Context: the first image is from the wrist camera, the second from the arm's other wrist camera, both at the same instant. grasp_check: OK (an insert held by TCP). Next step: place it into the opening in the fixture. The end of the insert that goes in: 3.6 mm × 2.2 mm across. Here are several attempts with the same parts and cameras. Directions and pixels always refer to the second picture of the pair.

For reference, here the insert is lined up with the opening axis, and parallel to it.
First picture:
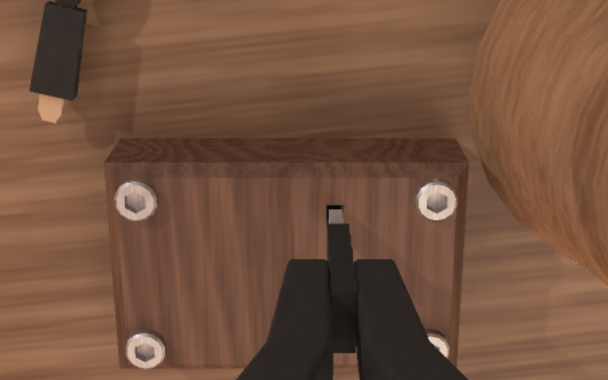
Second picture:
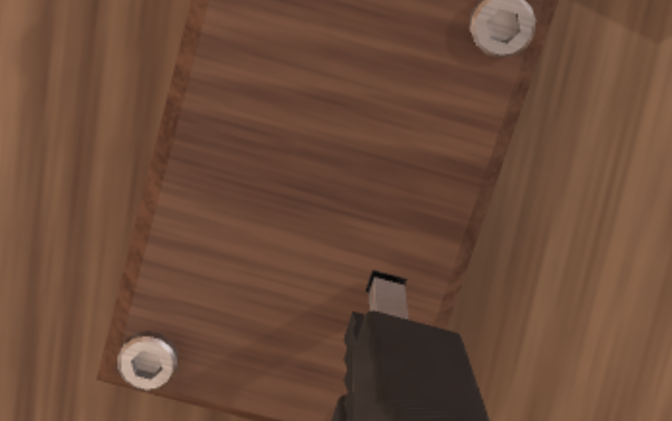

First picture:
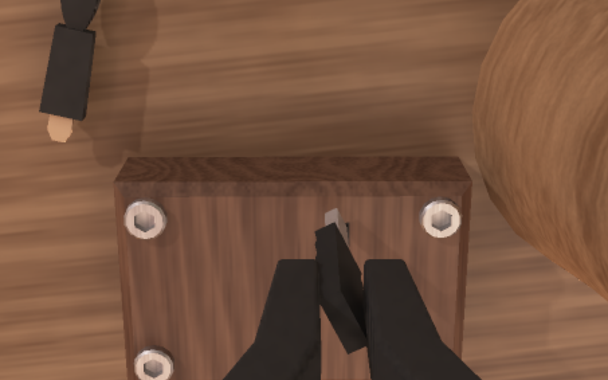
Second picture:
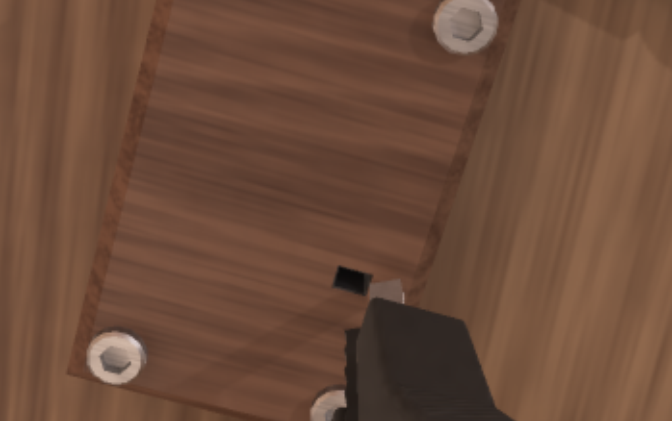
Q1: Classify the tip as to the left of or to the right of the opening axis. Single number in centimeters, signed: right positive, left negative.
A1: 0.39

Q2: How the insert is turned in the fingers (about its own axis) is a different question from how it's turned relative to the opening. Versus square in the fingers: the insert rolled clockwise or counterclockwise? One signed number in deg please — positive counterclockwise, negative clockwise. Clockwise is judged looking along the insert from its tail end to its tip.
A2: 26.5

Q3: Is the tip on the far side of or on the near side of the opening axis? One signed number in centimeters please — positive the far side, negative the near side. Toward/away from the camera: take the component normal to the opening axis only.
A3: 0.03

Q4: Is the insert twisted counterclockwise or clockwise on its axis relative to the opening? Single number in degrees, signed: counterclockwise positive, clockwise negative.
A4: 26.5

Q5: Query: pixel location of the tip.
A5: [386, 289]

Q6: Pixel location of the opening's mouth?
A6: [352, 281]

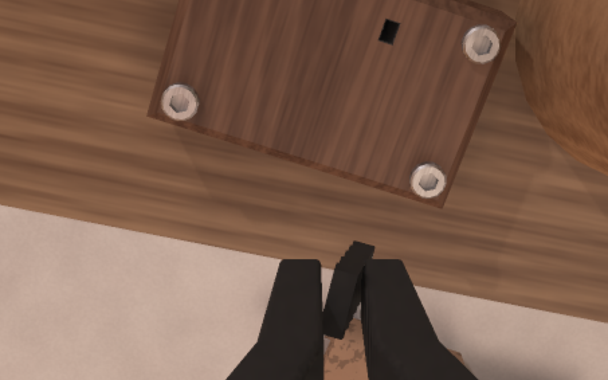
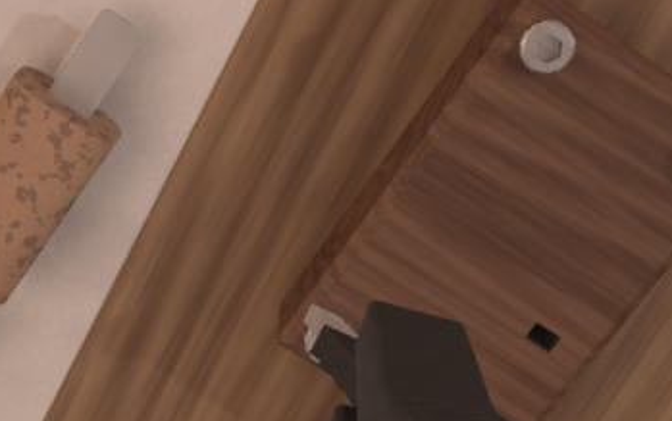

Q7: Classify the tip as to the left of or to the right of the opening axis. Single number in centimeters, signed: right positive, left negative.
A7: -2.67

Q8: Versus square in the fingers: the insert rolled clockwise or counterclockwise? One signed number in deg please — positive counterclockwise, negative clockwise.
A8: -14.4

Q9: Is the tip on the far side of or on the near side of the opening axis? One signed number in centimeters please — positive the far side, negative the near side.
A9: -1.95

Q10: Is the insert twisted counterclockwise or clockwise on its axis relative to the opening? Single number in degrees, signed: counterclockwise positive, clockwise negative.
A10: 5.0

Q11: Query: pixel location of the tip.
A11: [320, 317]

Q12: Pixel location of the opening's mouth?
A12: [542, 337]

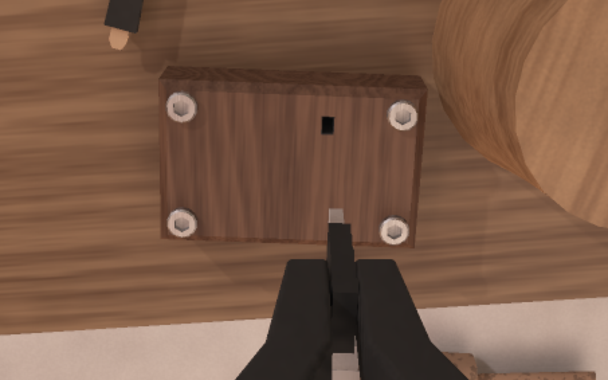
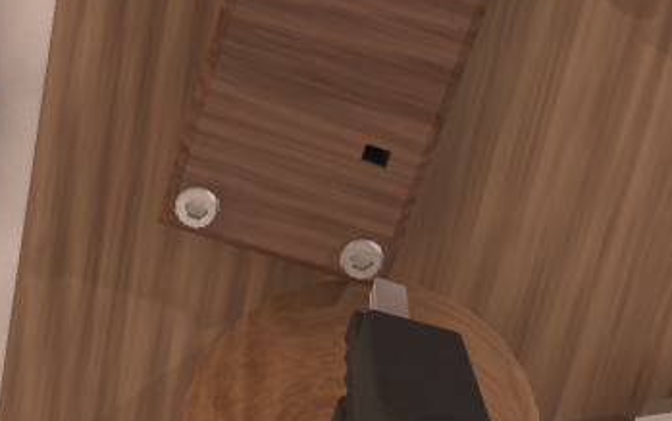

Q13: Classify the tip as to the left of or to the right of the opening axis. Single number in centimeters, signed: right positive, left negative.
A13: 0.00

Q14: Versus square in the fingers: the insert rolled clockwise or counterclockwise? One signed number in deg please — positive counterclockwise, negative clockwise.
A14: -2.2

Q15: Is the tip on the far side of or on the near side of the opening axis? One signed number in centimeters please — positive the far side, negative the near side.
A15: 0.00

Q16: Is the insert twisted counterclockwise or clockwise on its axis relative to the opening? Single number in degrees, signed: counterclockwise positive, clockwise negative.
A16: 0.0

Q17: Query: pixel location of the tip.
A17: [387, 289]

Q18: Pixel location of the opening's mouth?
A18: [376, 155]

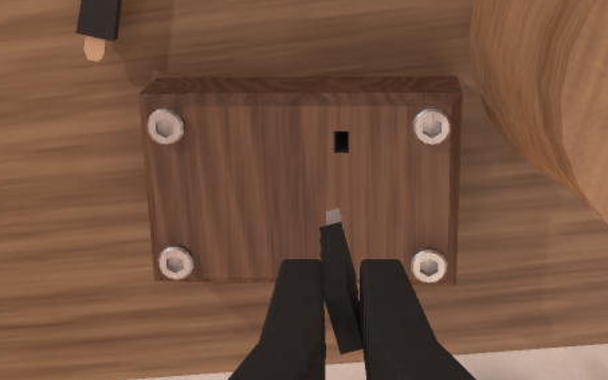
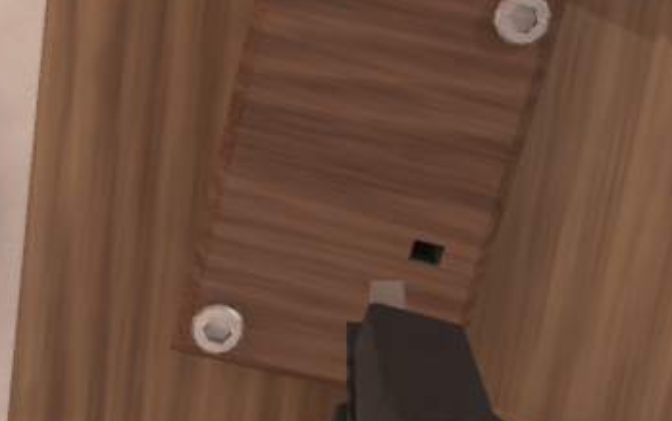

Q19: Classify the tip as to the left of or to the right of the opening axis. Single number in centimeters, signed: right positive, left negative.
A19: -0.59

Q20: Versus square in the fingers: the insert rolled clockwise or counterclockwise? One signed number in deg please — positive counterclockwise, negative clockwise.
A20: 15.3

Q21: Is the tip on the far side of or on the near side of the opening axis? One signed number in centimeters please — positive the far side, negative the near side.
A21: -0.33

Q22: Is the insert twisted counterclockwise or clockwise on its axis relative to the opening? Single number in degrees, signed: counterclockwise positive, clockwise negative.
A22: 14.0

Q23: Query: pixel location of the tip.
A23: [386, 289]

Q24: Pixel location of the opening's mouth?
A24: [426, 253]
